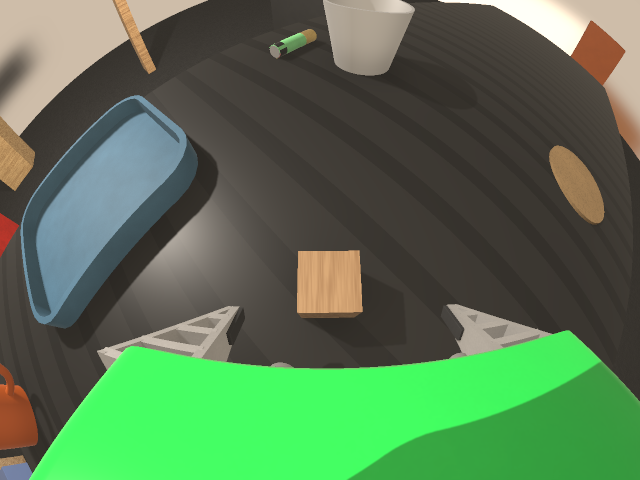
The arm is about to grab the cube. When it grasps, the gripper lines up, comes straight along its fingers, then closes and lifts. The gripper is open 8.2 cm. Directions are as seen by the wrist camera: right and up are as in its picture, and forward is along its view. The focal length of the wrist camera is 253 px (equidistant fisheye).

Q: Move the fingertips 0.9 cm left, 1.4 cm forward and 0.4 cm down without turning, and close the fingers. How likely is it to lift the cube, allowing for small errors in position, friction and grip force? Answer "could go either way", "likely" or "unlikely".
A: could go either way

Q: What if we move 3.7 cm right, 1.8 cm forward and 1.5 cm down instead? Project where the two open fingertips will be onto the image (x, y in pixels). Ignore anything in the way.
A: (334, 334) and (482, 322)

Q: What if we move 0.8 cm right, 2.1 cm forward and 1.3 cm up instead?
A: (272, 275) and (438, 274)

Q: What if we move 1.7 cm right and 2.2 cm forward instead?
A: (291, 301) and (450, 297)

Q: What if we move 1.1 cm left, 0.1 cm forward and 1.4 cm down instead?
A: (223, 340) and (414, 342)

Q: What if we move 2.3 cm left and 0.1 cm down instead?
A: (194, 311) and (390, 317)

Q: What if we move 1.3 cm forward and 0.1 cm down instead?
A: (253, 307) and (428, 306)

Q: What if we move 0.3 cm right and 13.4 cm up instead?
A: (265, 33) and (423, 40)

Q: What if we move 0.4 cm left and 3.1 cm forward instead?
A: (254, 296) and (408, 296)
